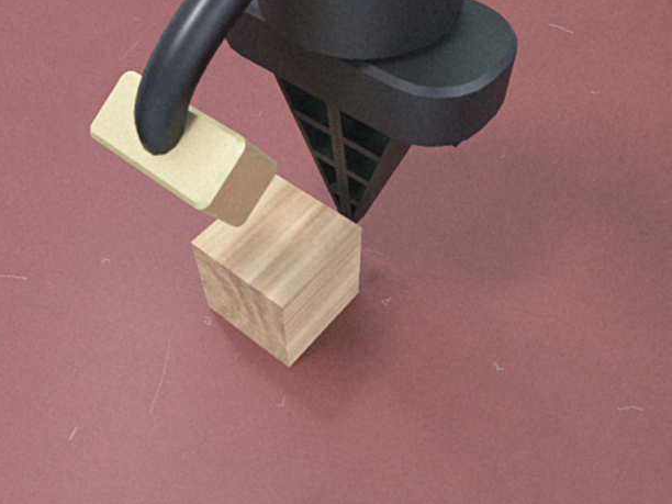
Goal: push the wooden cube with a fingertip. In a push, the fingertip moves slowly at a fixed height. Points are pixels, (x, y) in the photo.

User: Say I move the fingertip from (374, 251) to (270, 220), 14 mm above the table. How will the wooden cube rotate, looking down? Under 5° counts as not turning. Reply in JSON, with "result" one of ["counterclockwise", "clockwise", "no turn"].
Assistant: {"result": "counterclockwise"}

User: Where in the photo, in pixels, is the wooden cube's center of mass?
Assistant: (280, 269)

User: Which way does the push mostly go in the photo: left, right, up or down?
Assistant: left
